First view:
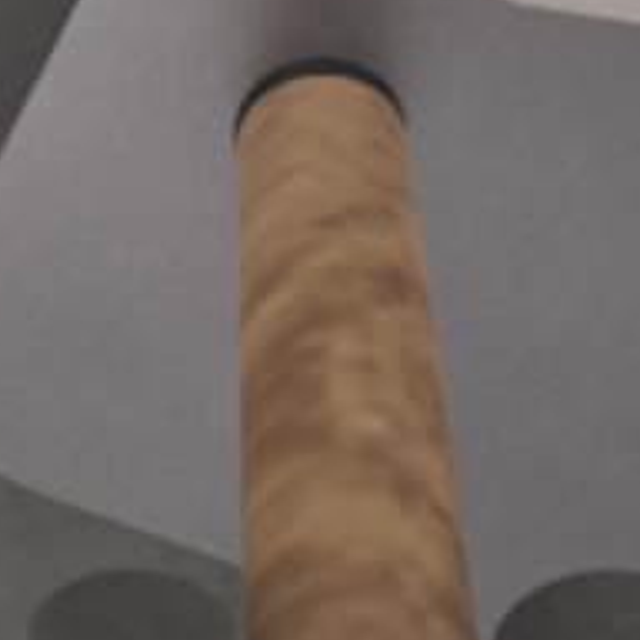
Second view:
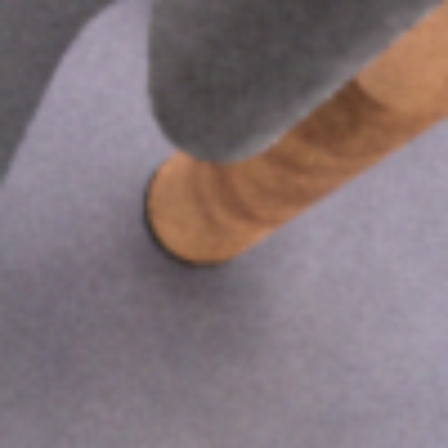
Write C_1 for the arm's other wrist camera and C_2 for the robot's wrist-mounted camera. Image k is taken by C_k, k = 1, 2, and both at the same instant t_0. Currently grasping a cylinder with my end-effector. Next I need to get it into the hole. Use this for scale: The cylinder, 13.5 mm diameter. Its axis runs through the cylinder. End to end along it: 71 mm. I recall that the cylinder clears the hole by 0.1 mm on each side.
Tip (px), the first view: (321, 150)
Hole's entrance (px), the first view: (320, 133)
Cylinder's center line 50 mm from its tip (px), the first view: (356, 593)
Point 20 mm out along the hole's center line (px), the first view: (331, 277)
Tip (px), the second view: (207, 203)
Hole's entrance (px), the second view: (201, 208)
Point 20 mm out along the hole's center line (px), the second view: (246, 171)
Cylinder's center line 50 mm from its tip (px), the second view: (341, 95)
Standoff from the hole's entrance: 2.7 mm
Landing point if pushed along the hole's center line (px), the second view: (202, 208)
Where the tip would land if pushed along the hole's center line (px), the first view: (320, 133)
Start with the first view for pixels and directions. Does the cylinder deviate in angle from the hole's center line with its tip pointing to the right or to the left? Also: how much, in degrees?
0°
